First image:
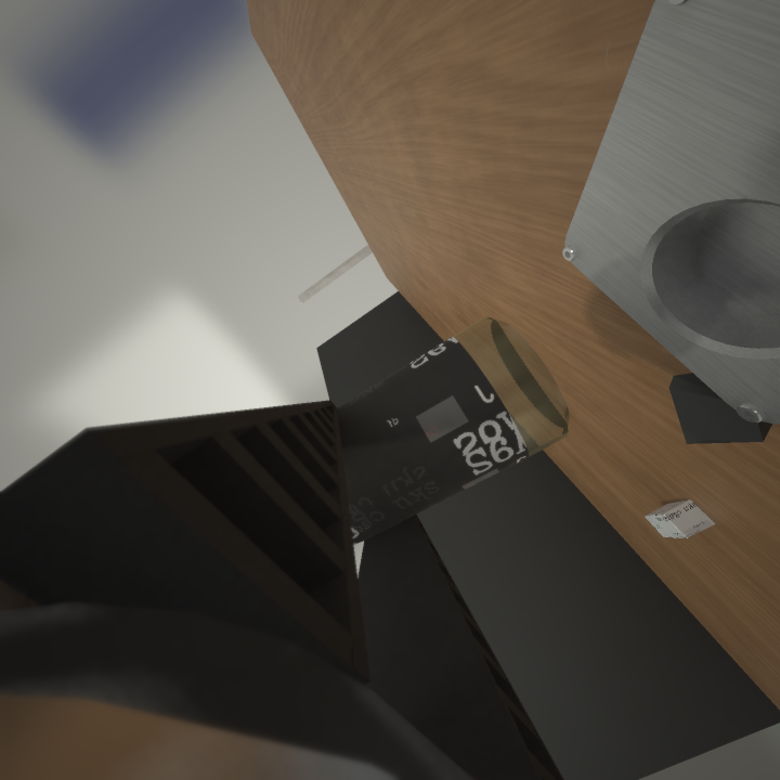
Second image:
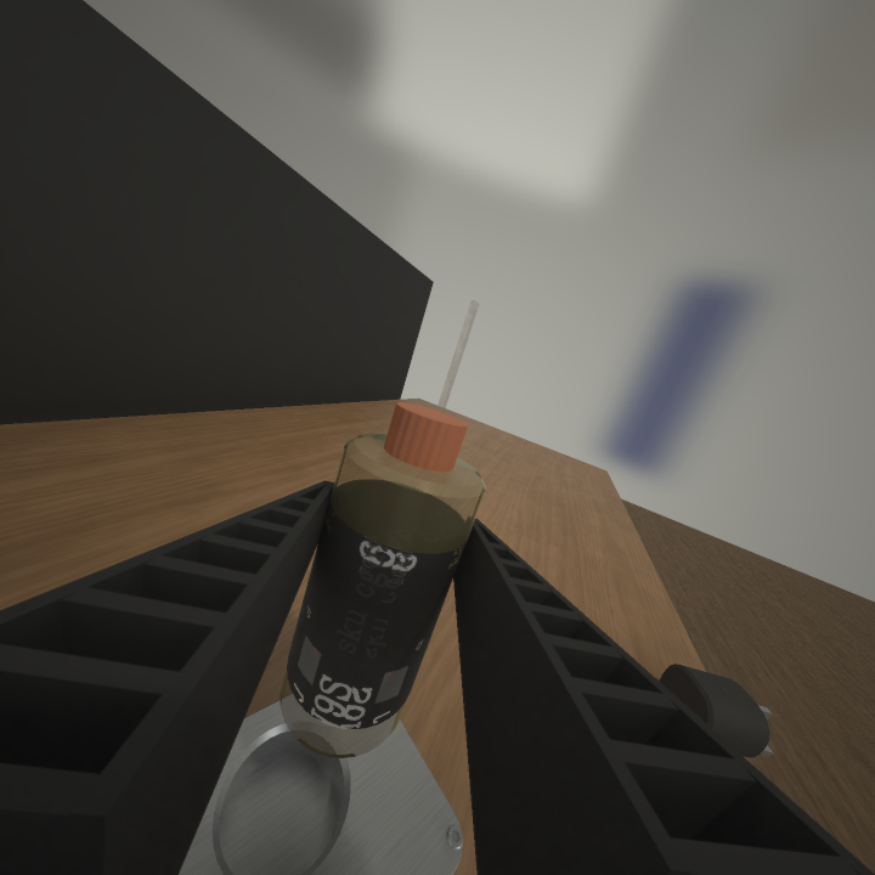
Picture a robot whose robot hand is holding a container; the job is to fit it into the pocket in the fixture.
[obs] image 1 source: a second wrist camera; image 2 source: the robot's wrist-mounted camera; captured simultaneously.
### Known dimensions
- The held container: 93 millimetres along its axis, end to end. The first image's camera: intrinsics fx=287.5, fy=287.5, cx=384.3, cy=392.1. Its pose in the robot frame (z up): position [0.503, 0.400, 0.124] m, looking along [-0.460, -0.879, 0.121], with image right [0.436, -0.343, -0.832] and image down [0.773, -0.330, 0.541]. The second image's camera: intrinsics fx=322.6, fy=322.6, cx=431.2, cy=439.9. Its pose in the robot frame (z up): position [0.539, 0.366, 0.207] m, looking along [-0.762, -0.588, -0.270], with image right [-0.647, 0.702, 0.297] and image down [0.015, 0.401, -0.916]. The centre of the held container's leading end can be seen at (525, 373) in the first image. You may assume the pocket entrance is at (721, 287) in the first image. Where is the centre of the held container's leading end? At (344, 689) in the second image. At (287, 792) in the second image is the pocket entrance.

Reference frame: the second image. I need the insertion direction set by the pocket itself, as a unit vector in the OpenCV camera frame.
[-0.30, 0.92, 0.27]
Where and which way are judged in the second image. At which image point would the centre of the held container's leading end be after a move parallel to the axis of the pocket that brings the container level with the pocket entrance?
(311, 793)
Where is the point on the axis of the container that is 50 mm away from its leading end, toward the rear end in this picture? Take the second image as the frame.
(387, 554)
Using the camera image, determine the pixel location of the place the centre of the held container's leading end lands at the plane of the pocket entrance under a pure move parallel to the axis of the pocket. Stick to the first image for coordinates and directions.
(712, 258)
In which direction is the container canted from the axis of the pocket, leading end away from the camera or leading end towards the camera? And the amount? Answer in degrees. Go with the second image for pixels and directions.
Towards, 4°
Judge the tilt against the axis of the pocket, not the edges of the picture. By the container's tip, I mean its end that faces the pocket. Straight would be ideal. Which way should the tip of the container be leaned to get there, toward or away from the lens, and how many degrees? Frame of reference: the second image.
Away from the lens, 4°
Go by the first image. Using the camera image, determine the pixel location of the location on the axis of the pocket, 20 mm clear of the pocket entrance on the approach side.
(649, 330)
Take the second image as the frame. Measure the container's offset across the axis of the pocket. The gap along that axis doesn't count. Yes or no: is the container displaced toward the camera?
No
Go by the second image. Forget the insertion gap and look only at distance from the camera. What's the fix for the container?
Move it toward the camera.
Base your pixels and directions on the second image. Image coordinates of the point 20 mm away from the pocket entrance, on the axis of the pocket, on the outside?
(298, 756)
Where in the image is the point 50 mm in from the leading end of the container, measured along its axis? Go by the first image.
(376, 457)
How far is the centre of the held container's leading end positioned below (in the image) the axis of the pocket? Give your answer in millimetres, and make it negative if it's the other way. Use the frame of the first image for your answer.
-7.4
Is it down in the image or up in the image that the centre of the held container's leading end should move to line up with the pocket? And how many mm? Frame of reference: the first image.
Down, 7.4 mm
